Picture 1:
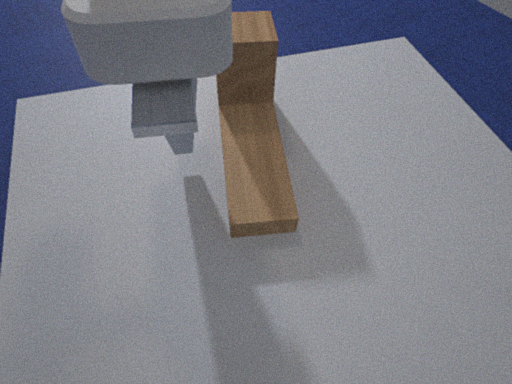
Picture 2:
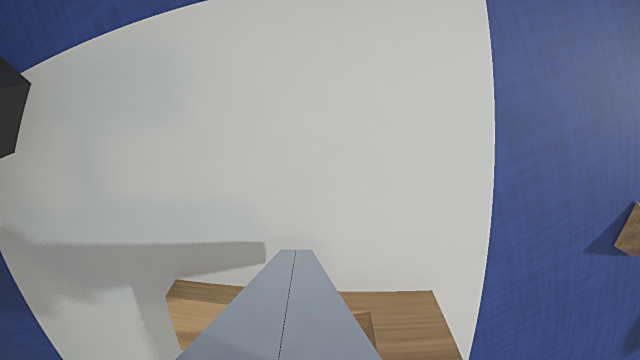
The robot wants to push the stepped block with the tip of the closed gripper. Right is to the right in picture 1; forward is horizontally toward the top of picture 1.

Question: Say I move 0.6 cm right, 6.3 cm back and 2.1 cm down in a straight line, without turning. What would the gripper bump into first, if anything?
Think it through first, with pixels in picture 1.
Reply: Path of the gripper's tip: (183, 147) to (186, 254)
Height above the table: 1.0 cm to -1.1 cm
After 3.3 cm, a finger hits the table at (177, 198).
Answer: The table
